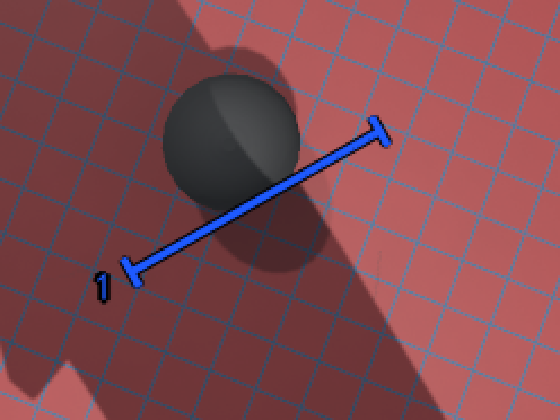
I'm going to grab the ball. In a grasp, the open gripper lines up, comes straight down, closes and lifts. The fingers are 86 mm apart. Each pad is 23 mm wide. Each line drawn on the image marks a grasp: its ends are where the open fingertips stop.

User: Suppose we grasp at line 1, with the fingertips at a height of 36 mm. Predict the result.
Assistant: It slips out of the fingers as they lift.
